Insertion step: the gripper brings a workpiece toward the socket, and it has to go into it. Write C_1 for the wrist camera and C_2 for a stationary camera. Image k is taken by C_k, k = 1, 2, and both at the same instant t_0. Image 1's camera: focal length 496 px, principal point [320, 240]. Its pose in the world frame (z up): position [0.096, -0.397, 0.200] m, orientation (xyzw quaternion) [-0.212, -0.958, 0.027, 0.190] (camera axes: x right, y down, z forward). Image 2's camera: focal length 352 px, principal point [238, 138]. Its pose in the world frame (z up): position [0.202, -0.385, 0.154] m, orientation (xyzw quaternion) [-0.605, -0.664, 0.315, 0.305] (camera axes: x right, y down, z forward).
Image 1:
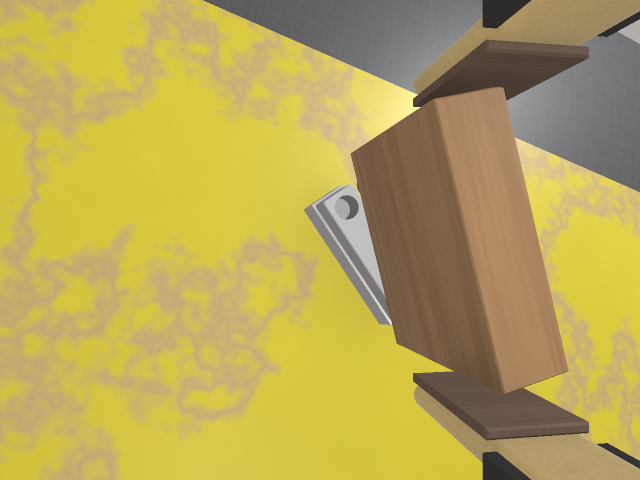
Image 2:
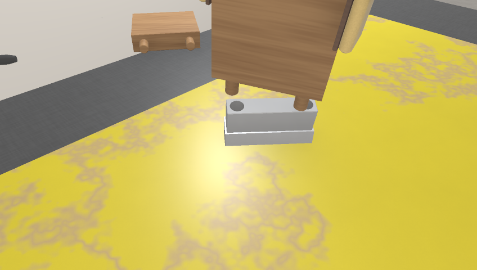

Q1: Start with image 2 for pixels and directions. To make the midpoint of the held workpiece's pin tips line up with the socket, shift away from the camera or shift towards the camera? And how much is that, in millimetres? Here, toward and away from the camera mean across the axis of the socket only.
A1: Towards, 2 mm

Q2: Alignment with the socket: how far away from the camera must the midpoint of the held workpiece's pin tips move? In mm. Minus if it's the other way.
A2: -2

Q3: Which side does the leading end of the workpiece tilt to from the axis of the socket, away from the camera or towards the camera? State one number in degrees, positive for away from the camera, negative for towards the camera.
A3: -4

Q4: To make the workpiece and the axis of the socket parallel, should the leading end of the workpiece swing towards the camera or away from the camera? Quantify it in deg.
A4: Away, 4 deg

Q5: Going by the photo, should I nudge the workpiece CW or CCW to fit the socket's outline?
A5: Nudge it 20° CCW.

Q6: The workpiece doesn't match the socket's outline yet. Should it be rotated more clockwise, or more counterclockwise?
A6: It should be rotated more counterclockwise.

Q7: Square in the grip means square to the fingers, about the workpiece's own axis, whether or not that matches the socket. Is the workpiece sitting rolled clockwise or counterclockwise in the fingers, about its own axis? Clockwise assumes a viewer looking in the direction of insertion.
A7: Counterclockwise
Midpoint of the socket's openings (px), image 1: [379, 256]
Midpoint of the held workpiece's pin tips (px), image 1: [381, 243]
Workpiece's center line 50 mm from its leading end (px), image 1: [443, 241]
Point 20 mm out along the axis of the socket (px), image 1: [395, 258]
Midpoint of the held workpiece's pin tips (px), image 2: [265, 99]
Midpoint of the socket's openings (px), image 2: [271, 105]
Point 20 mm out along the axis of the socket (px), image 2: [275, 82]
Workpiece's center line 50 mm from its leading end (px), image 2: [276, 30]
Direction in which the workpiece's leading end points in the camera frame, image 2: [-0.06, 0.67, 0.74]
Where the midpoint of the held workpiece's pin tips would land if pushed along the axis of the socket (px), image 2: [265, 101]
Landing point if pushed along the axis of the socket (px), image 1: [379, 243]

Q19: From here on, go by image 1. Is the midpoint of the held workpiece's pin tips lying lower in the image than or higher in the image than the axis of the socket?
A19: Higher

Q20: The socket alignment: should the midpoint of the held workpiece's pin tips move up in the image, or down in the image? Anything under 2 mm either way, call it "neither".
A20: Down
